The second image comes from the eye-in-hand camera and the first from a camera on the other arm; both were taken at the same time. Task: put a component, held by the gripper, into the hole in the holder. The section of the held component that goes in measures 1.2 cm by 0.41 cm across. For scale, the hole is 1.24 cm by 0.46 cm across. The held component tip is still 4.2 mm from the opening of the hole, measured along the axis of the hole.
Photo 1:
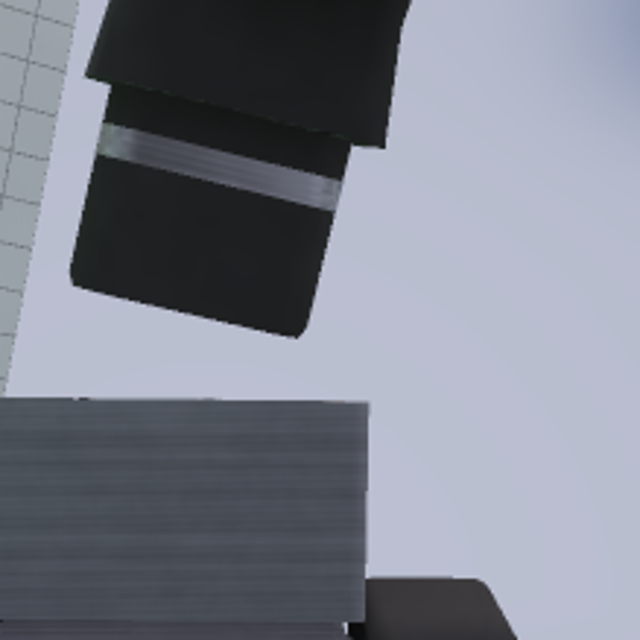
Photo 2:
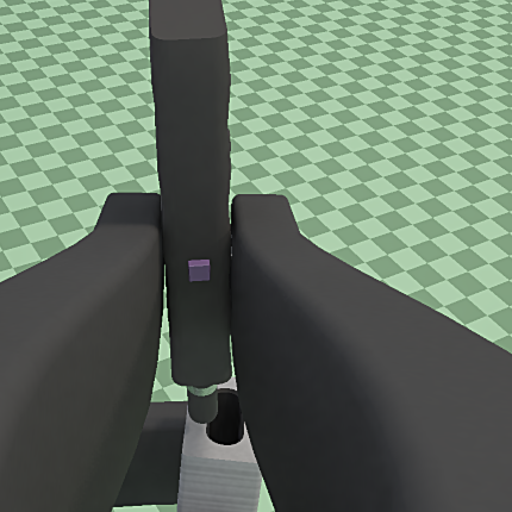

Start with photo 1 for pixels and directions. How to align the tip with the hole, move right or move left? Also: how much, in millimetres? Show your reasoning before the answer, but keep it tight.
Tip at (186, 311), hole at (169, 399)
Gap along the axis ≈ 4.2 mm
Pushed straight in, it lands at (185, 399)
Its miss has a component of 15.5 px right
Scale that way ≈ 20.11 px/mm
Offset = 15.5 / 20.11 = 0.8 mm
=> left, 0.8 mm
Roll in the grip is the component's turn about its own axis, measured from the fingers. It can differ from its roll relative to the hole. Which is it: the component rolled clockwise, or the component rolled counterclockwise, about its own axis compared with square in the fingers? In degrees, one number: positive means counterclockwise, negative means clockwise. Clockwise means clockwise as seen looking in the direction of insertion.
4
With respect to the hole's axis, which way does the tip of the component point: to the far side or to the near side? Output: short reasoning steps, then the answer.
If it were straight, the component would be seen about 92° from end-on
It's seen about 87° from end-on
Its rear end leans 92 - 87 = 5° to the near side, so its tip points to the far side
=> far side
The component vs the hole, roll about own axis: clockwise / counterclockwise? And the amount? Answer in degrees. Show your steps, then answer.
Across its tip, its midline runs from (74, 285) to (296, 337)
Matched to the hole, that would run from (73, 284) to (298, 338)
So it's rolled about 8° counterclockwise
=> counterclockwise, 8°
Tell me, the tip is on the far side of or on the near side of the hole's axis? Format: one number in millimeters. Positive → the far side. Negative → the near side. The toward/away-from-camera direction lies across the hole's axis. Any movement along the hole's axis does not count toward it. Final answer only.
-4.0
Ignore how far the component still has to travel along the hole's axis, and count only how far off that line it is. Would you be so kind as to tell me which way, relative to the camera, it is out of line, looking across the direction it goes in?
Toward the camera
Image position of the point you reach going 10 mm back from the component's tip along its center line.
(234, 105)
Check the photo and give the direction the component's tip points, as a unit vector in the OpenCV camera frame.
[-0.23, 0.95, 0.20]
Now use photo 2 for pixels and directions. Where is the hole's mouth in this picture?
(226, 415)
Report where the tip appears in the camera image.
(201, 392)
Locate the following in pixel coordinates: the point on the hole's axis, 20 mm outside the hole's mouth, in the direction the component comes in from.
(239, 299)
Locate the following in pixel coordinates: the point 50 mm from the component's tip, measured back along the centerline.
(189, 89)
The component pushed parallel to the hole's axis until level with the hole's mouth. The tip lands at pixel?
(198, 415)
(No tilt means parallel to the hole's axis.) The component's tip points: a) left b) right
b
